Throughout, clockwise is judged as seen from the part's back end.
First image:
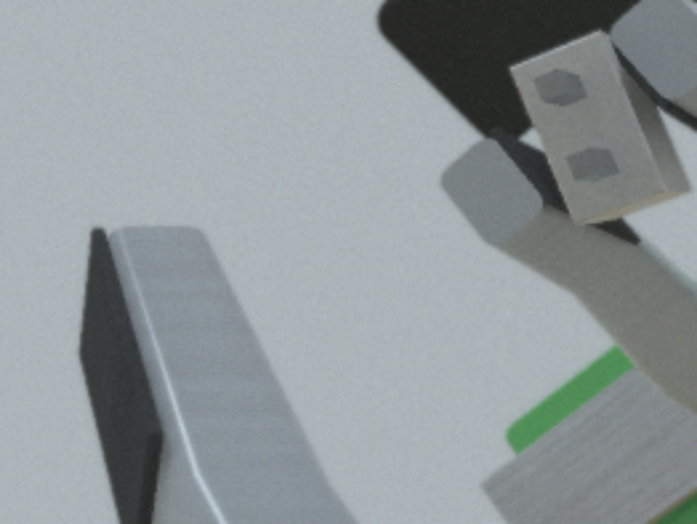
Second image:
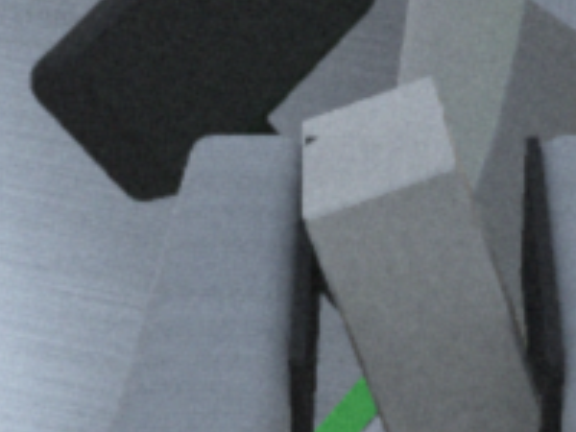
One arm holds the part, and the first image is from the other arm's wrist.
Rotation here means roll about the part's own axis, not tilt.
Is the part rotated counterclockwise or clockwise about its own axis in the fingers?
counterclockwise

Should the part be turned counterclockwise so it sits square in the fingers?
no
